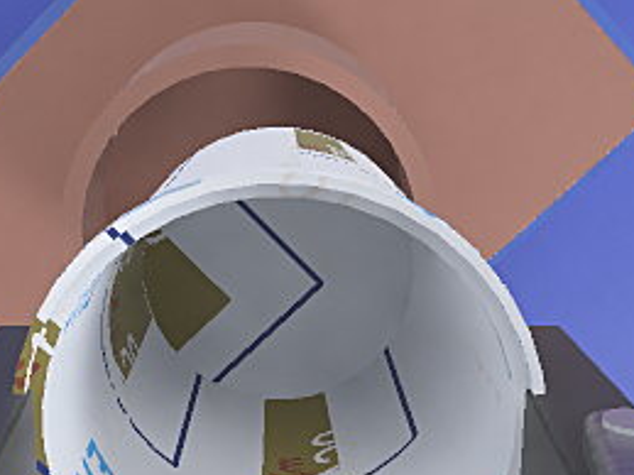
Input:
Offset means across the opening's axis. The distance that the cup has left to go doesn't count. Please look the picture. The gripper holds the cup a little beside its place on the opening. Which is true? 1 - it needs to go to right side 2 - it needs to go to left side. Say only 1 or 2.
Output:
2
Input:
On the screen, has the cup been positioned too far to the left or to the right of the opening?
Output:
It has been positioned too far to the right.
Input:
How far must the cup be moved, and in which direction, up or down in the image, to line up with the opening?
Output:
2 mm up
